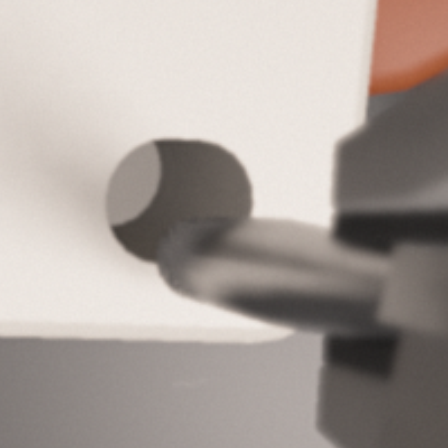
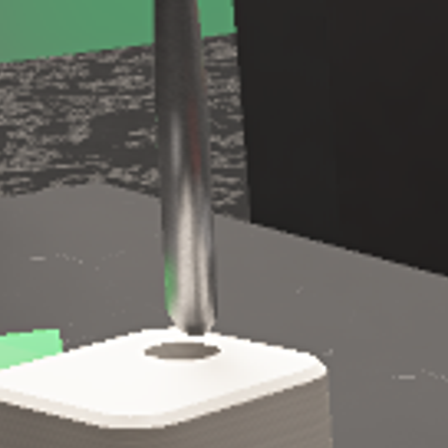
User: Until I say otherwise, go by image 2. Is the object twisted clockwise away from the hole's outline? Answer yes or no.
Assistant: Yes
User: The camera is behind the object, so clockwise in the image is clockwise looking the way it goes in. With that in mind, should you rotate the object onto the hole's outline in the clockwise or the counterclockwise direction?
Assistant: Rotate it in the counterclockwise direction.
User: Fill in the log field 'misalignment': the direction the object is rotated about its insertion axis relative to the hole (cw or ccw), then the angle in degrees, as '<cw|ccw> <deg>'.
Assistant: cw 9
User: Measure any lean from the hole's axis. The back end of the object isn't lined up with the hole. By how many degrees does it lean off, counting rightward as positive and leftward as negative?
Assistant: +2°
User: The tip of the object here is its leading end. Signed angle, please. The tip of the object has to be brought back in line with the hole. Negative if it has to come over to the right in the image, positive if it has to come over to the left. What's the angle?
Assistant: -2°
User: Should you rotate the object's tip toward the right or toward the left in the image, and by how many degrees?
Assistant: Toward the right, 2°
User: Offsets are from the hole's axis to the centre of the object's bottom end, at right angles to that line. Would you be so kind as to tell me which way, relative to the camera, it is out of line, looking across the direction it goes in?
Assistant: Away from the camera
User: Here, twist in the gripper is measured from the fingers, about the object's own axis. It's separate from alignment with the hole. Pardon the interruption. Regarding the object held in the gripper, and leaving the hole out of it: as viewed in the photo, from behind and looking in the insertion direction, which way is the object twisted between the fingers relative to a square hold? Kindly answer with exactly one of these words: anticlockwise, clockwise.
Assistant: clockwise
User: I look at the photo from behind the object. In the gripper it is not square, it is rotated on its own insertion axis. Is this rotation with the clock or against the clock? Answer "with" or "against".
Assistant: with
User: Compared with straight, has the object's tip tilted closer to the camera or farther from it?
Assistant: Farther from the camera.
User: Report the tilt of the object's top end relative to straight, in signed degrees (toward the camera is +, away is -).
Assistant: +12°
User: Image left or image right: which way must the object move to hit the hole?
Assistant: Image left
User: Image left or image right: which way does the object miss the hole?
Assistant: Image right
